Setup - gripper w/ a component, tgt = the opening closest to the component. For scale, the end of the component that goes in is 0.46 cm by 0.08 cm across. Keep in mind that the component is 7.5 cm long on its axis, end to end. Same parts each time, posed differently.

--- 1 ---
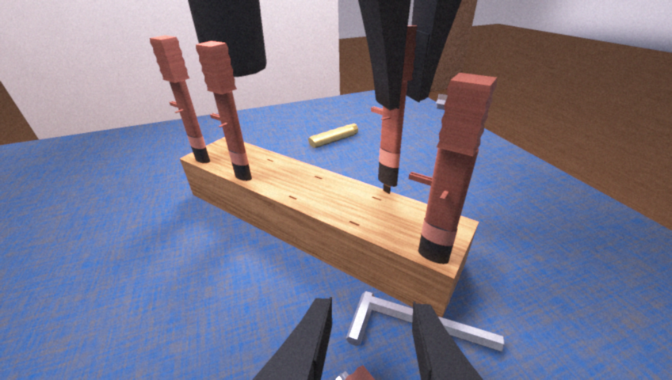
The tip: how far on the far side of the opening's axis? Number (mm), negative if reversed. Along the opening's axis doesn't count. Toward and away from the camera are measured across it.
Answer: 5.4

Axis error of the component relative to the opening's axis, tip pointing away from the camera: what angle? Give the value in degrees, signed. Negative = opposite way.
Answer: -7

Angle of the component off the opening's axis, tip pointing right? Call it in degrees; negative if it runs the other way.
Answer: 0
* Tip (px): (386, 192)
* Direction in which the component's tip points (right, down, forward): [0.01, 0.87, 0.49]

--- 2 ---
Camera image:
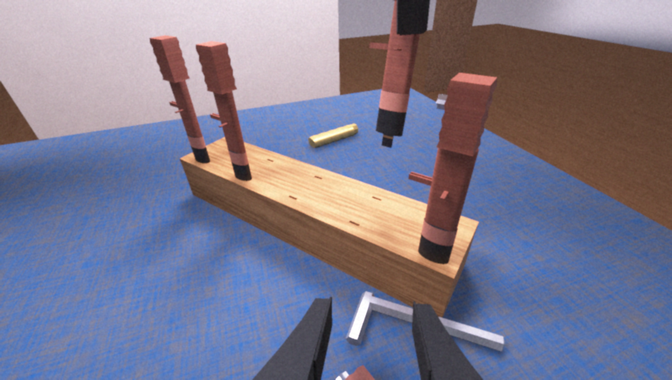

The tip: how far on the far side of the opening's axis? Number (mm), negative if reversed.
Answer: -0.3

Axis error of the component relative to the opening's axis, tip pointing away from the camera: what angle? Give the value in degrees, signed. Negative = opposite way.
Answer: -11

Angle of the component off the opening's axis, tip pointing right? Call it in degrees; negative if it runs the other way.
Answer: -5
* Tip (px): (386, 146)
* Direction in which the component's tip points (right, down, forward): [-0.08, 0.90, 0.43]

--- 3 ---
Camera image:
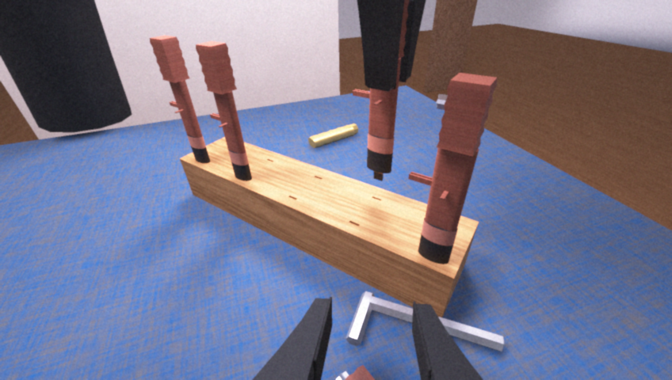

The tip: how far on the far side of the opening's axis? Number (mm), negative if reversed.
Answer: 0.0

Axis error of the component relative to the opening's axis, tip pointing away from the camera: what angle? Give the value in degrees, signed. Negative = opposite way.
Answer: 0

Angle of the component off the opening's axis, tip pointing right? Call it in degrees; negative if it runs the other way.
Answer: 0
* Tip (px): (378, 179)
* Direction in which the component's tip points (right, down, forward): [0.03, 0.81, 0.58]

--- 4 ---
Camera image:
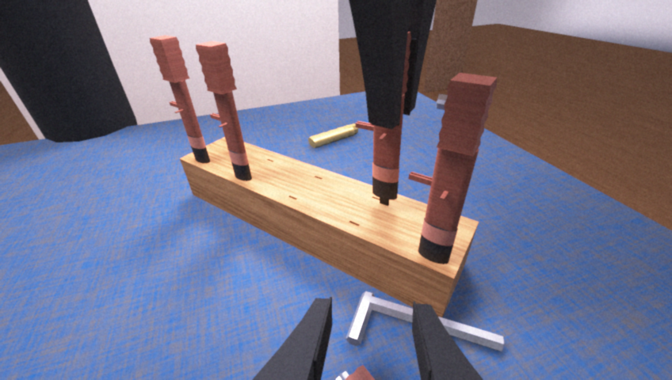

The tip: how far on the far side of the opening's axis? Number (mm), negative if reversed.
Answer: -5.5

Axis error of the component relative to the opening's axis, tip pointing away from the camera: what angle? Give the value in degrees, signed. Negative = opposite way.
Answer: 3

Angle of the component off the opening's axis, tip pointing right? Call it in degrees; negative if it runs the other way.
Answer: 2
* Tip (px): (384, 204)
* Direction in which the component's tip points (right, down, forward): [0.07, 0.78, 0.63]

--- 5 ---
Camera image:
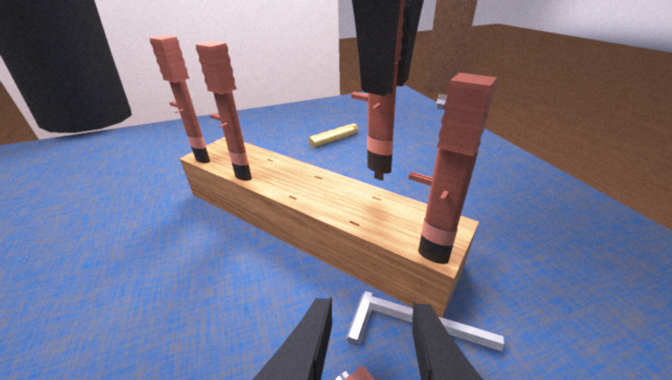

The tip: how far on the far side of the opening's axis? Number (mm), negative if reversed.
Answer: 2.2

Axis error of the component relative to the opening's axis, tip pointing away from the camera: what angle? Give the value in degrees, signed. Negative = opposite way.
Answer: 3

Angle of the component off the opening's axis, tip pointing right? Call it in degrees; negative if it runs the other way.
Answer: 1
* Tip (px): (378, 179)
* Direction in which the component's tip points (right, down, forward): [0.06, 0.78, 0.62]

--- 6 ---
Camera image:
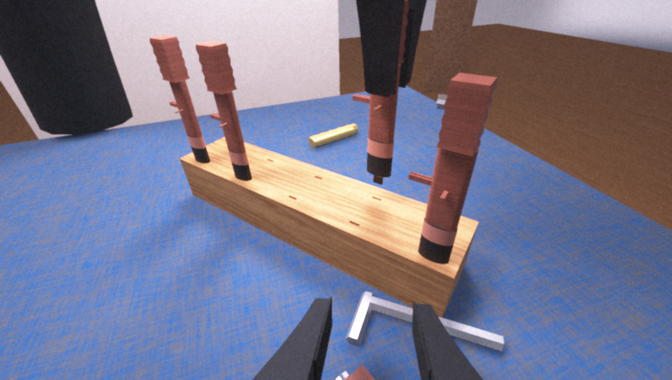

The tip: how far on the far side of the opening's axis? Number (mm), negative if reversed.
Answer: 0.0

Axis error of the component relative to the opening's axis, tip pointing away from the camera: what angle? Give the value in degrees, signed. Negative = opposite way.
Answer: 0

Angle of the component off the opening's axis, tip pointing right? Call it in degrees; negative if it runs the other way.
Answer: 0
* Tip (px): (377, 183)
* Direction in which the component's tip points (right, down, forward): [0.03, 0.81, 0.58]

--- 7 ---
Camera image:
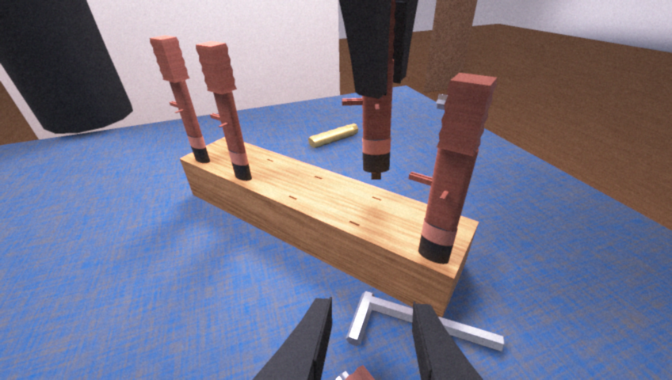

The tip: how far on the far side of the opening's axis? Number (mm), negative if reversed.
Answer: 0.5

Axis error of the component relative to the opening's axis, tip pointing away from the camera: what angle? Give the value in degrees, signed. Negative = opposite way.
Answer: 5

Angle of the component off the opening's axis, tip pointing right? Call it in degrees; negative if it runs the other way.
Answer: 2
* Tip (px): (376, 179)
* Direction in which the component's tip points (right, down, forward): [0.07, 0.76, 0.64]

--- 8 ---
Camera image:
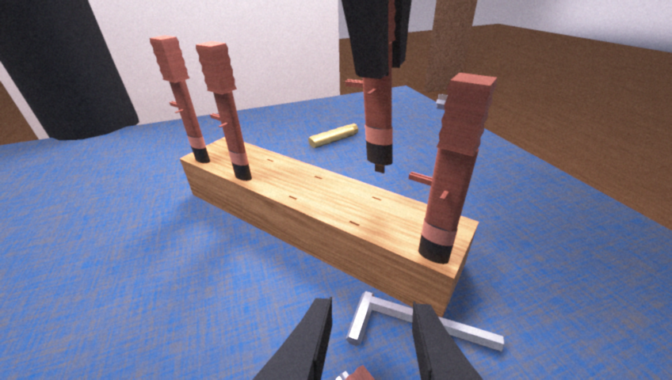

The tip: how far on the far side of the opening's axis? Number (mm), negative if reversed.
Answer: -2.9

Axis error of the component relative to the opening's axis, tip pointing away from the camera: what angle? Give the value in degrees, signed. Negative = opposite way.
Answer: 2

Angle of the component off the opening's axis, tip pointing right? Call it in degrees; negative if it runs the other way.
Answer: 4
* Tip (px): (379, 172)
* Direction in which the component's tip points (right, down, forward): [0.11, 0.79, 0.60]
